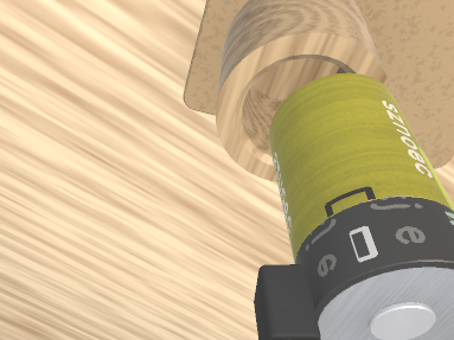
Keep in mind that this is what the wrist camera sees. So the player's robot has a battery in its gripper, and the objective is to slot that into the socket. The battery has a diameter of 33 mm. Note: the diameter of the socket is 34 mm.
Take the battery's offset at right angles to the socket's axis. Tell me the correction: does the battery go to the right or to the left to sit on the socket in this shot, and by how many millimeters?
To the left, 7.7 millimeters
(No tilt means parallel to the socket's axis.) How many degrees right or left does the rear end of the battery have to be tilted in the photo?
5.5° left.
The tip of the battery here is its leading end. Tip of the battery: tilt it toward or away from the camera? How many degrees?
Away, 5.1°
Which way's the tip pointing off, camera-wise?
Toward the camera.
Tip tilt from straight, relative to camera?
5.1° toward the camera.
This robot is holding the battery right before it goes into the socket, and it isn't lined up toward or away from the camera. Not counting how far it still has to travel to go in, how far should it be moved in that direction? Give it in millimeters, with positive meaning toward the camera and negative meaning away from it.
-2.5 mm
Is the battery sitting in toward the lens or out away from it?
in
